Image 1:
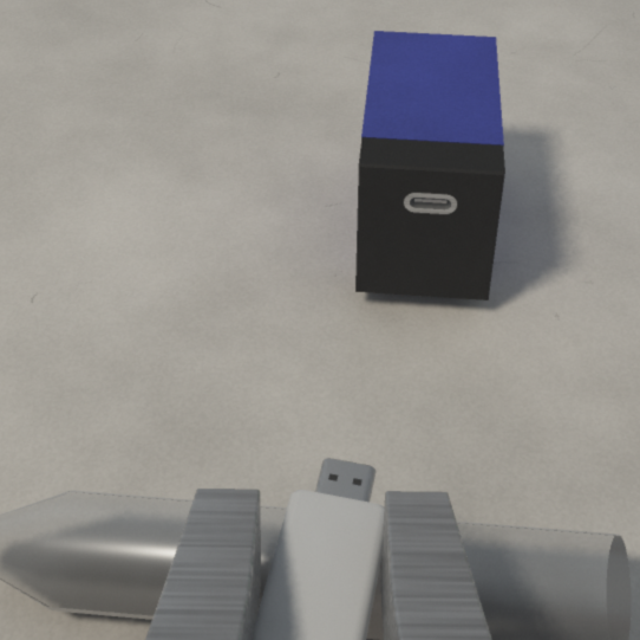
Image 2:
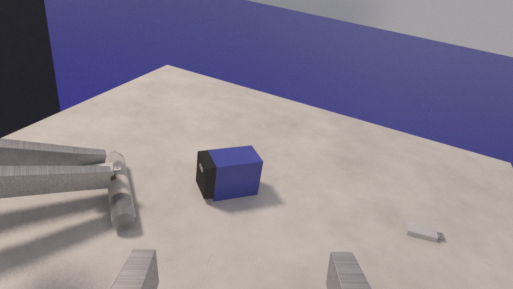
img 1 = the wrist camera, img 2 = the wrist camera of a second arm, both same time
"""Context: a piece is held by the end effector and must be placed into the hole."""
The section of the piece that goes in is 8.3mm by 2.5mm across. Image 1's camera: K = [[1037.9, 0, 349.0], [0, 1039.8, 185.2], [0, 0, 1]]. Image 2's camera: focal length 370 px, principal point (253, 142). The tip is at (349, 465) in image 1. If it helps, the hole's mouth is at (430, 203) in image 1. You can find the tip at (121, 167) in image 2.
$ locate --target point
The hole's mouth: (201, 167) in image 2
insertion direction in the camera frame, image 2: [0.92, -0.09, 0.39]
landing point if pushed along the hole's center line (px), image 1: (375, 193)
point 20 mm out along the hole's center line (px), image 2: (179, 170)
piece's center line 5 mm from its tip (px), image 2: (115, 168)
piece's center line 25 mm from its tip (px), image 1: (312, 624)
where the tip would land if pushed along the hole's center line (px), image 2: (198, 159)
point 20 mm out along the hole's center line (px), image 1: (428, 268)
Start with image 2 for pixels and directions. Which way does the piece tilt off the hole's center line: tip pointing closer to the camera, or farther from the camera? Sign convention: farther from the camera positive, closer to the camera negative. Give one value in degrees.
-9
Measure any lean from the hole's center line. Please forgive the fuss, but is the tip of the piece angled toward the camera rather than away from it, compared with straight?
Yes
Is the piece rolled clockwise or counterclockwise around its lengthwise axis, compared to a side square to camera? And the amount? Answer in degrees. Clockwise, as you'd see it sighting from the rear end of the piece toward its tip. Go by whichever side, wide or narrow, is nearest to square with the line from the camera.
Unclear from this view: somewhere between 50° clockwise and 1° clockwise. I'd look again from closer, or from another side.
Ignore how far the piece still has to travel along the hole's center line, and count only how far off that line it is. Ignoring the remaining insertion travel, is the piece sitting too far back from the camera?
Yes.
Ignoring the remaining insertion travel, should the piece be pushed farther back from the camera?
No.
